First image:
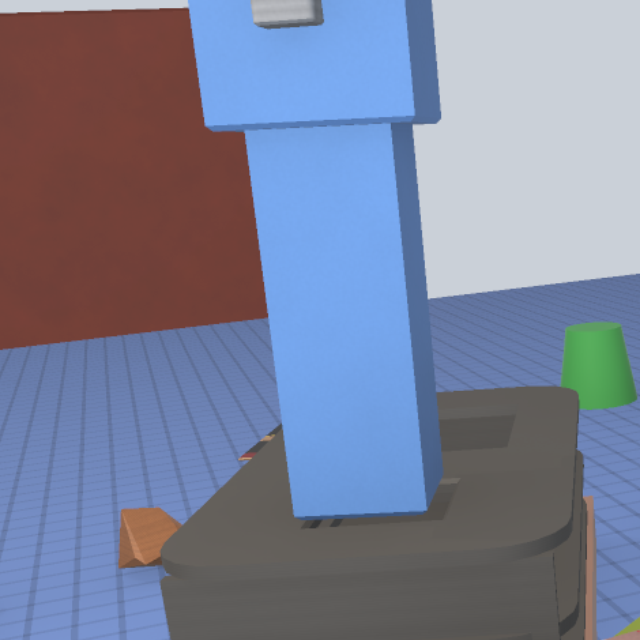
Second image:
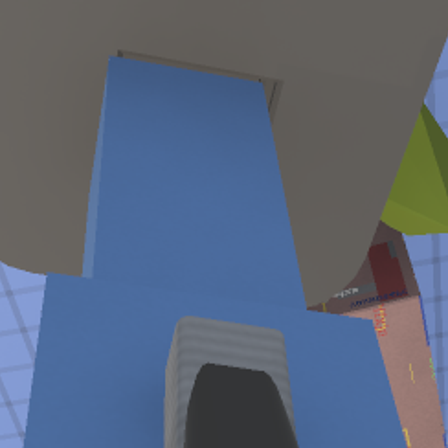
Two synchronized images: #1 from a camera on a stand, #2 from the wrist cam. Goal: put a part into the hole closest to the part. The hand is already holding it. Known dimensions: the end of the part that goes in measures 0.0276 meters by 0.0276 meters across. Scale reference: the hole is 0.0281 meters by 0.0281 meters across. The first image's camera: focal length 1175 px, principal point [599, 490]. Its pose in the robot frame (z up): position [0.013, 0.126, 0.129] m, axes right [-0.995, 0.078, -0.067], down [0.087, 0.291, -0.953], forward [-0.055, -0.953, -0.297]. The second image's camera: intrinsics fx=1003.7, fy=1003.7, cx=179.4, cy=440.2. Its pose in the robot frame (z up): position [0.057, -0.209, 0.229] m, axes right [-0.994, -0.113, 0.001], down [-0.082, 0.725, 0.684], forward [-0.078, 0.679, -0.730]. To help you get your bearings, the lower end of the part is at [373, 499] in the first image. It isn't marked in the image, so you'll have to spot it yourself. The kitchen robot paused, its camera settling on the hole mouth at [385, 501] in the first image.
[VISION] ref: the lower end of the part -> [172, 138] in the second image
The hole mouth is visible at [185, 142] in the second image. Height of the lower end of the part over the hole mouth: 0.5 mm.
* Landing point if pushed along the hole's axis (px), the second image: [172, 137]
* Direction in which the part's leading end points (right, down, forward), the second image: [-0.02, -0.68, 0.73]
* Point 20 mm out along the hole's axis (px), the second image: [186, 196]
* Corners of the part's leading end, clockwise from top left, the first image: [328, 485], [438, 480], [422, 514], [301, 520]
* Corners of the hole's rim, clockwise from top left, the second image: [122, 55], [277, 84], [241, 219], [101, 196]
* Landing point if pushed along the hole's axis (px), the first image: [373, 501]

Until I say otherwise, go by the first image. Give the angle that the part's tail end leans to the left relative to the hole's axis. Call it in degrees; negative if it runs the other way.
-1

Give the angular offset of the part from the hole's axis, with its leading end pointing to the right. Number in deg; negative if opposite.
-1
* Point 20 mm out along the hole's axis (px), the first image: [373, 412]

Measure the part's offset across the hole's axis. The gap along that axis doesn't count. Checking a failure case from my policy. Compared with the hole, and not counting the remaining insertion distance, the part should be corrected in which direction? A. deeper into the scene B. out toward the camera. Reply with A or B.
B

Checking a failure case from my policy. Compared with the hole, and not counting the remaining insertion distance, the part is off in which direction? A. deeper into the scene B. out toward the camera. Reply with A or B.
A
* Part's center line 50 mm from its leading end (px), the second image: [177, 291]
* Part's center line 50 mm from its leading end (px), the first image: [348, 268]

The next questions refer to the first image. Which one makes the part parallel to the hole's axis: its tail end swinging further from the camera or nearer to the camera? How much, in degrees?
0°

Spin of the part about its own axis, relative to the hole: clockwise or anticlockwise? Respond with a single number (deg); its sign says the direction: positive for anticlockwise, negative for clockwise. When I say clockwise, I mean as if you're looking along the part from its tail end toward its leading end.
0

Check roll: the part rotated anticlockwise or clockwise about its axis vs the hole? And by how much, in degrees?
0°

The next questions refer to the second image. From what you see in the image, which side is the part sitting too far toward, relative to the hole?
The left

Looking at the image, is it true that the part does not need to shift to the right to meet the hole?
No
